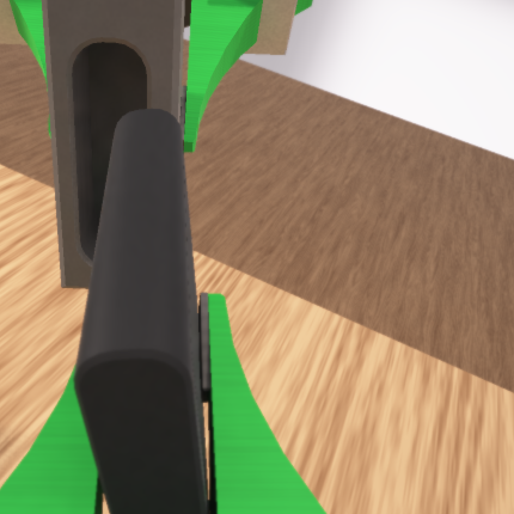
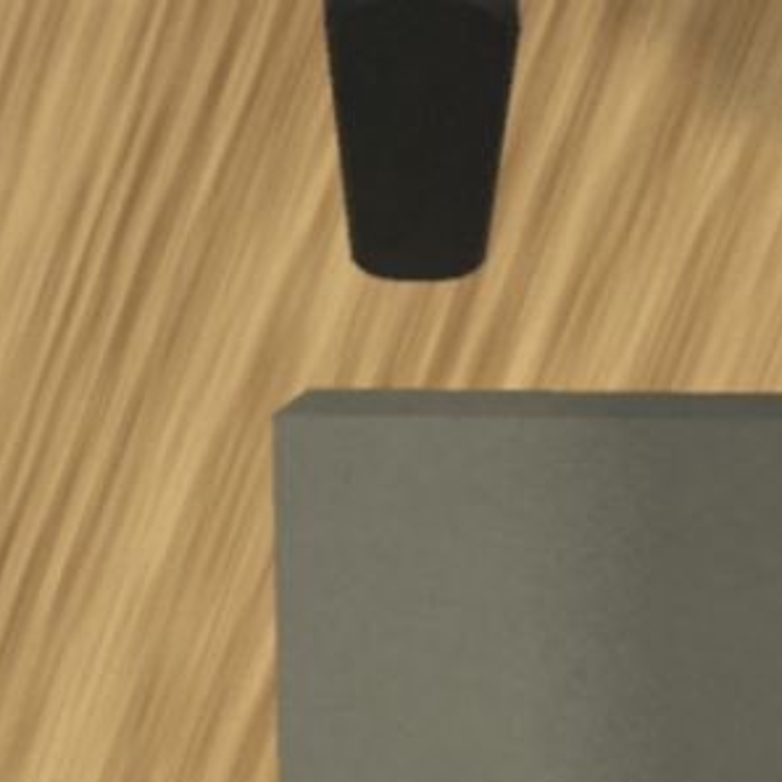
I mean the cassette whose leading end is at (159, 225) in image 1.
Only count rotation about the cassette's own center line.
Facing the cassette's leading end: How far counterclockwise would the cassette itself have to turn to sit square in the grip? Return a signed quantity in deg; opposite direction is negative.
7

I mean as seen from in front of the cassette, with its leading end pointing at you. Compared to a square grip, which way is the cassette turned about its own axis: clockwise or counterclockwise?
clockwise

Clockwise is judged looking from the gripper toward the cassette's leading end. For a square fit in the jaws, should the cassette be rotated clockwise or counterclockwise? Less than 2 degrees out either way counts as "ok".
clockwise

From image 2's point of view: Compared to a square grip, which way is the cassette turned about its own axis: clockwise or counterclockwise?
clockwise
